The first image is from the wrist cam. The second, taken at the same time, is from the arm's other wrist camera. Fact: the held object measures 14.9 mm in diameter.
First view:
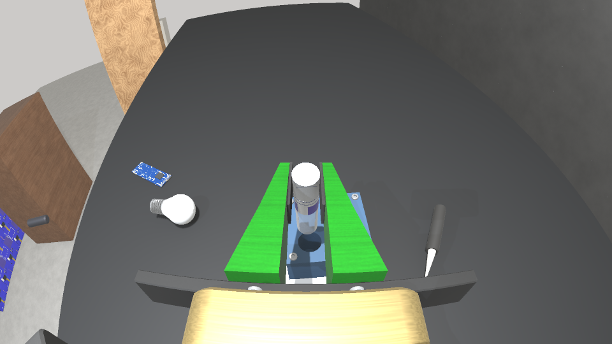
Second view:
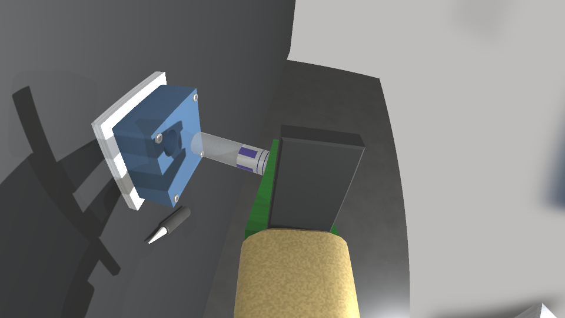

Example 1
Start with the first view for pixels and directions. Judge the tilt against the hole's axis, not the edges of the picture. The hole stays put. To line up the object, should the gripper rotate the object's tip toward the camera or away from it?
Rotate the tip 9° toward the camera.
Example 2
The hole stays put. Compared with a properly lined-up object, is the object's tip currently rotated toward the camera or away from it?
The tip is rotated 9° away from the camera.
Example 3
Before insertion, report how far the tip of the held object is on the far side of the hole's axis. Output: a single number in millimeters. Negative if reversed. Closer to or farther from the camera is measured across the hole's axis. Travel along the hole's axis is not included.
+3.8
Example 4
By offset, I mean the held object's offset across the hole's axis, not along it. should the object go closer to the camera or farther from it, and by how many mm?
closer to the camera, 3.8 mm
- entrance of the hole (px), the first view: (309, 241)
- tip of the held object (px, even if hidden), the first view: (307, 225)
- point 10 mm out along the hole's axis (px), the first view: (309, 235)
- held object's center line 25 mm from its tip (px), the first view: (306, 210)
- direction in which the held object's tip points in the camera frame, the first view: [0.02, 0.57, 0.82]
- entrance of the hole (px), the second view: (170, 143)
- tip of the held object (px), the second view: (196, 142)
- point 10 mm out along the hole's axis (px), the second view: (183, 145)
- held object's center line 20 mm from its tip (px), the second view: (221, 150)
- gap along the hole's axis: 18.0 mm
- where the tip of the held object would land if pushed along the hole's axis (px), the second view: (173, 137)
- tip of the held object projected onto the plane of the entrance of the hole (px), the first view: (307, 237)
